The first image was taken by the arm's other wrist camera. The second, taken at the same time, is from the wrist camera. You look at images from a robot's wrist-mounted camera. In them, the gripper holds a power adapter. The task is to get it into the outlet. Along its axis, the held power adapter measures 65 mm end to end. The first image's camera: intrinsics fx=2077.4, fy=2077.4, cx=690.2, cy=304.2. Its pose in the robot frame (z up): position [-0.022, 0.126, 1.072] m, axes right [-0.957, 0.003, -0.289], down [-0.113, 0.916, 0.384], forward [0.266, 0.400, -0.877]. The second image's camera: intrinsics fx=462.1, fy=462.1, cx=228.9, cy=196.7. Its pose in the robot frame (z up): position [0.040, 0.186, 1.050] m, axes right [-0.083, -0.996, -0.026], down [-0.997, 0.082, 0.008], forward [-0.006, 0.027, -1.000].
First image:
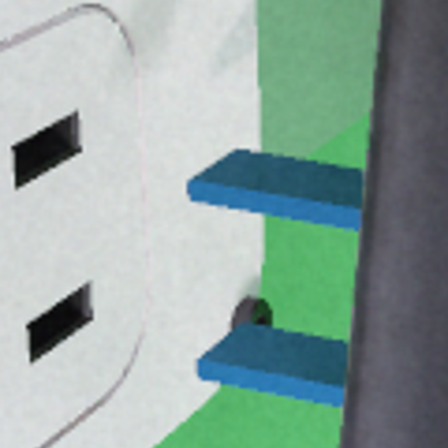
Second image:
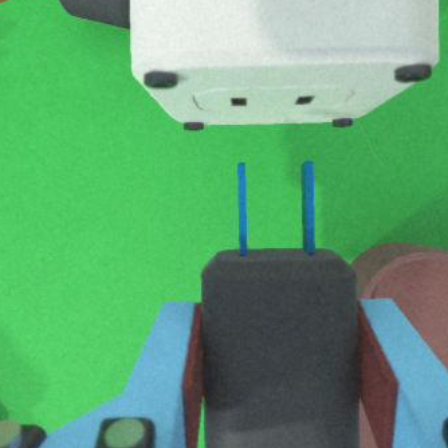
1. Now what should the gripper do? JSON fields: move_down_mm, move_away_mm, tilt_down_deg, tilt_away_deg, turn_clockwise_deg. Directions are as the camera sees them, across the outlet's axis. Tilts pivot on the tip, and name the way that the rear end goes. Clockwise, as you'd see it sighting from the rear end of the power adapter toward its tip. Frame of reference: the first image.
{"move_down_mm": 0.2, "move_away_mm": 0.1, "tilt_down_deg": 0, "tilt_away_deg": 0, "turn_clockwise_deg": 0}
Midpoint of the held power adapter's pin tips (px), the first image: (212, 262)
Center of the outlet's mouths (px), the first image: (54, 237)
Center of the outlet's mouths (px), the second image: (271, 101)
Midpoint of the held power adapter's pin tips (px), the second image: (274, 162)
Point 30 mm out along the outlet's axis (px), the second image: (274, 255)
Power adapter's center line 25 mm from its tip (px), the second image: (276, 290)
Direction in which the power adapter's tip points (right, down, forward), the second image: [-0.02, -1.00, -0.01]
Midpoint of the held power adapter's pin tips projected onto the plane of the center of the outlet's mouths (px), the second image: (272, 101)
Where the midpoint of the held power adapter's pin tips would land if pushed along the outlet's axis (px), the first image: (54, 233)
